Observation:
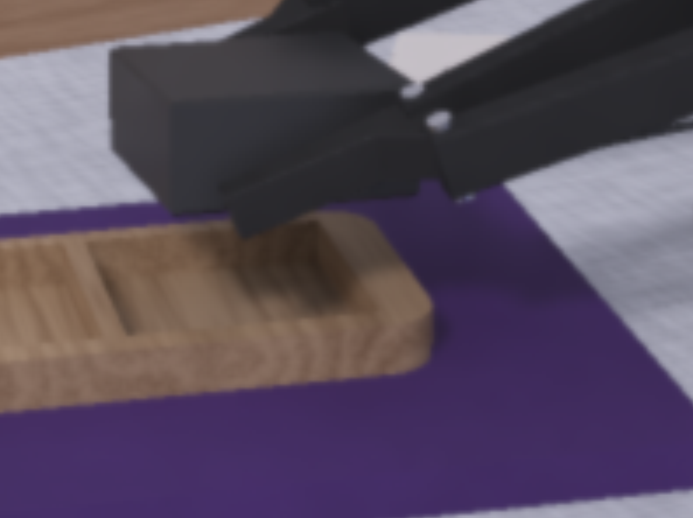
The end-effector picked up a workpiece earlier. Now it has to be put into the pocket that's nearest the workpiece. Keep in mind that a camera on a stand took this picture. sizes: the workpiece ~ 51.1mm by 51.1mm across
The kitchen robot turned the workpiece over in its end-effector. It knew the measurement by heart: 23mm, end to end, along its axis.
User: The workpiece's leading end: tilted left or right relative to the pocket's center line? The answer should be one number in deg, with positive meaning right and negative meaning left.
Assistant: -0.3

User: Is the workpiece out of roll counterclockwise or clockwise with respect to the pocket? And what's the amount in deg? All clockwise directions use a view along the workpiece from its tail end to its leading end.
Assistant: counterclockwise, 3.5 degrees

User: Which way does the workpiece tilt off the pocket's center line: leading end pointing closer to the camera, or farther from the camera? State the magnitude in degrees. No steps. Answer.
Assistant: closer, 5.0 degrees

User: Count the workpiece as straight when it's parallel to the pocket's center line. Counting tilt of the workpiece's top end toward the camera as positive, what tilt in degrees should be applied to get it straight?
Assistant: 5.0°

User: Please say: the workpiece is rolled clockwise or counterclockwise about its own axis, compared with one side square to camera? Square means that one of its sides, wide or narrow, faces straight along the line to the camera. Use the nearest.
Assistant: counterclockwise
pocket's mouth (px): (227,275)
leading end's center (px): (260,174)
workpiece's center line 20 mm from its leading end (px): (260,78)
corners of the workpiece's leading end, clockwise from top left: (115,154), (338,136), (413,196), (173,216)
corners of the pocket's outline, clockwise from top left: (83,241), (318,220), (380,311), (126,335)
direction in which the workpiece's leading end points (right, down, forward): [0.02, 0.93, 0.37]
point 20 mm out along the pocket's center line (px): (226,185)
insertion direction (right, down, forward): [0.03, 0.89, 0.45]
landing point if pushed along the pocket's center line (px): (260,272)
